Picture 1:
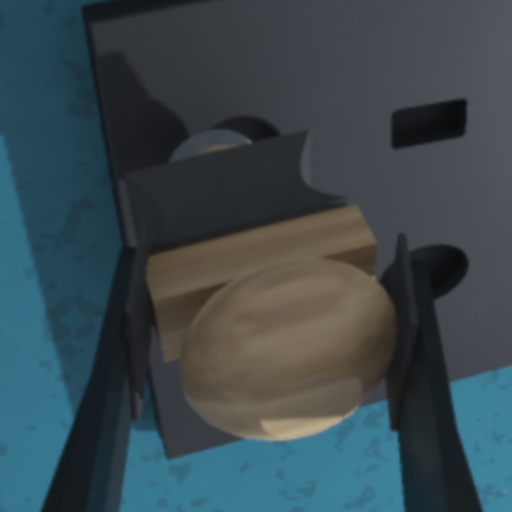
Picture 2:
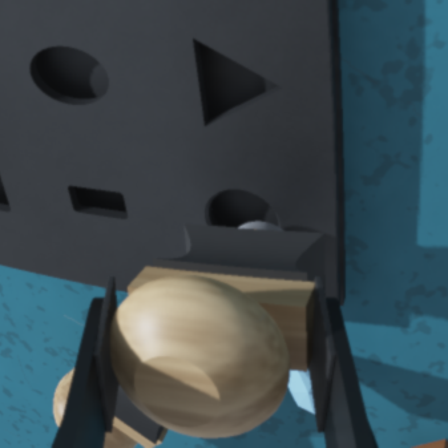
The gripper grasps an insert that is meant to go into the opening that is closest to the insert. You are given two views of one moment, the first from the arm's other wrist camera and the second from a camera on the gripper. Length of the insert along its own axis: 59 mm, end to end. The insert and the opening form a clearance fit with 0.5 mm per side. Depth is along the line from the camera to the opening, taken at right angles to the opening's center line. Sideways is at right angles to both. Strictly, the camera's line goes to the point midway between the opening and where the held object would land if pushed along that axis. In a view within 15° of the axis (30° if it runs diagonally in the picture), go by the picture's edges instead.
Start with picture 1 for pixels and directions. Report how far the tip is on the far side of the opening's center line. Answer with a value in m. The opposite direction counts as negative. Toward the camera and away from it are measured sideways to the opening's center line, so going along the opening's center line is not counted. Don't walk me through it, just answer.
-0.0066
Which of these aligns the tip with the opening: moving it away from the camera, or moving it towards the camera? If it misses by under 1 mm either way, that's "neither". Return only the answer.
away
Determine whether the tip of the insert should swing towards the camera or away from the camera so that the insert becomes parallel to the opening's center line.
away
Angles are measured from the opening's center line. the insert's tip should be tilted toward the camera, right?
no
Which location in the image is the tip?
[210, 164]
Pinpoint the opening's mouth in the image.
[238, 161]
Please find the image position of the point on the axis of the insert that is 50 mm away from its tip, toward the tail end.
[293, 362]
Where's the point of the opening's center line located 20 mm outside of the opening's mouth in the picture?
[269, 208]
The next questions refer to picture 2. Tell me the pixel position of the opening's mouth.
[242, 221]
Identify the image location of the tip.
[263, 252]
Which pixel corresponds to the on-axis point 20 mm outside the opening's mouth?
[217, 272]
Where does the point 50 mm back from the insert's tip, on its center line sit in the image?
[193, 366]
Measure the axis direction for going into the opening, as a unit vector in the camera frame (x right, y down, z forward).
[0.32, -0.41, 0.85]
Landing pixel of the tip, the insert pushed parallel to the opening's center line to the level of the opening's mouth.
[269, 236]
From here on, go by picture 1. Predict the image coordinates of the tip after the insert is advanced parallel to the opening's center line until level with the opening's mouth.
[201, 150]
